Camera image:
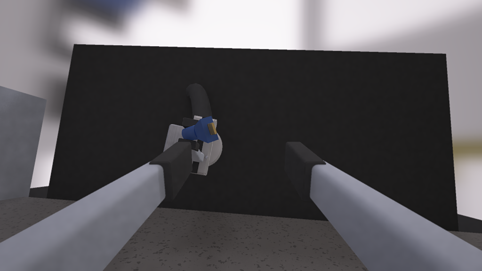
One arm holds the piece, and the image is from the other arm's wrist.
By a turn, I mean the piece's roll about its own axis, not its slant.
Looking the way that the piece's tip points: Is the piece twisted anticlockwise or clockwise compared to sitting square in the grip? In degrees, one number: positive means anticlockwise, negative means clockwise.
-30.6
